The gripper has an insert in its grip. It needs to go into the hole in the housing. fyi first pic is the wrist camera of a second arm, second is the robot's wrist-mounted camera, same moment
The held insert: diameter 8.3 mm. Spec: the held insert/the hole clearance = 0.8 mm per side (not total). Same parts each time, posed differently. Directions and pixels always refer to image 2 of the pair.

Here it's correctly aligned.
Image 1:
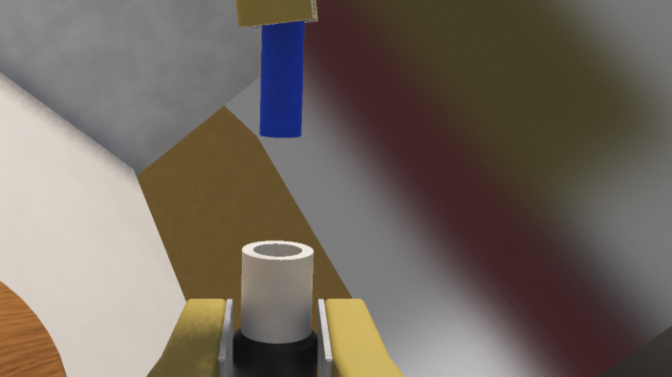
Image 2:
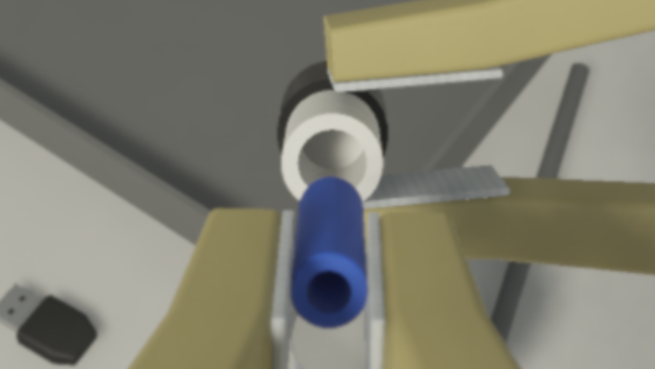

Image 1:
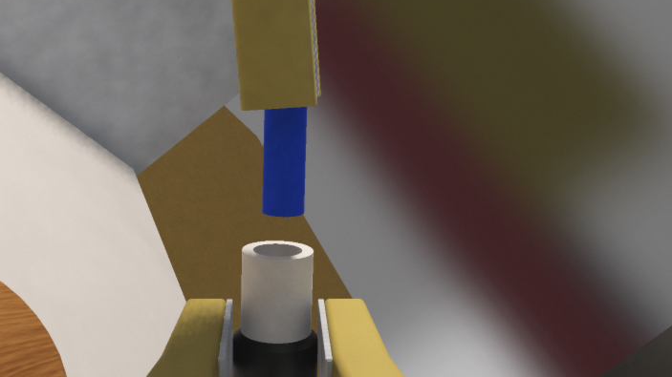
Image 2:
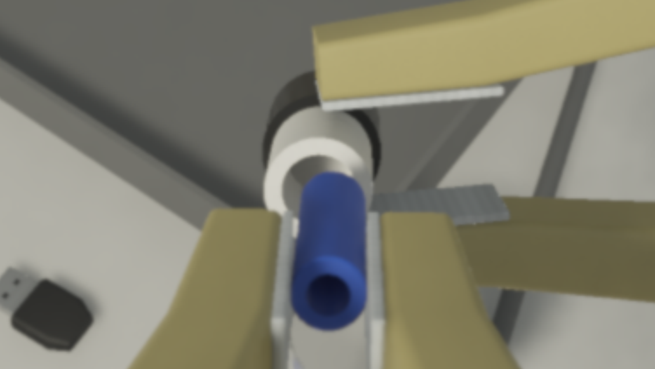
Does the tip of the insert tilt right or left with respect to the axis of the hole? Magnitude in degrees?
0 degrees
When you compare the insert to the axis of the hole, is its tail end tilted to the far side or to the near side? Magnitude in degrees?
0 degrees
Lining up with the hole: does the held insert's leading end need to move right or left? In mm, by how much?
2.0 mm left
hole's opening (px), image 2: (318, 190)

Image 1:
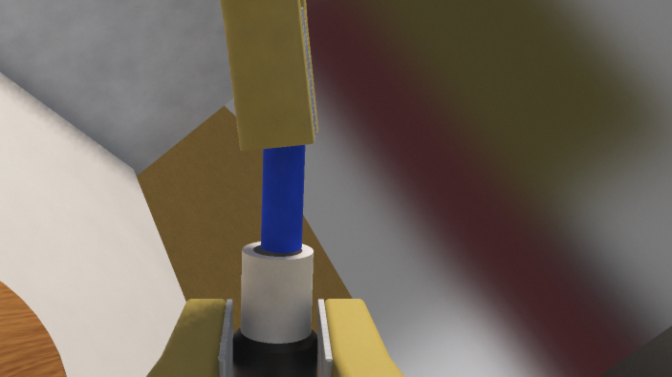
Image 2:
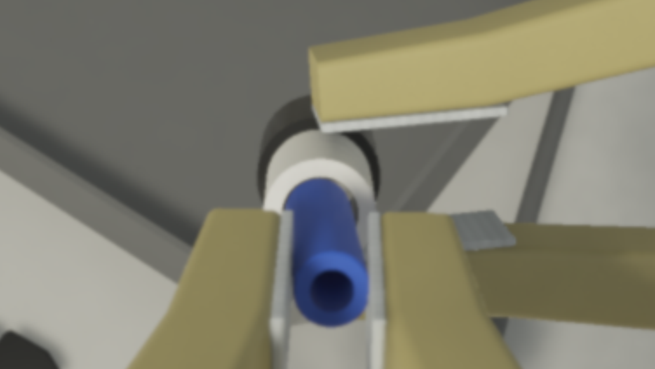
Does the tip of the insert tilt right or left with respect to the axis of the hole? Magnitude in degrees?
2 degrees left
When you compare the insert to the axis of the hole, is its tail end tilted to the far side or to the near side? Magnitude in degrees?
0 degrees
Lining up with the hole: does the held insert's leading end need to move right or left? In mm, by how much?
0.2 mm right
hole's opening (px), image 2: (320, 214)
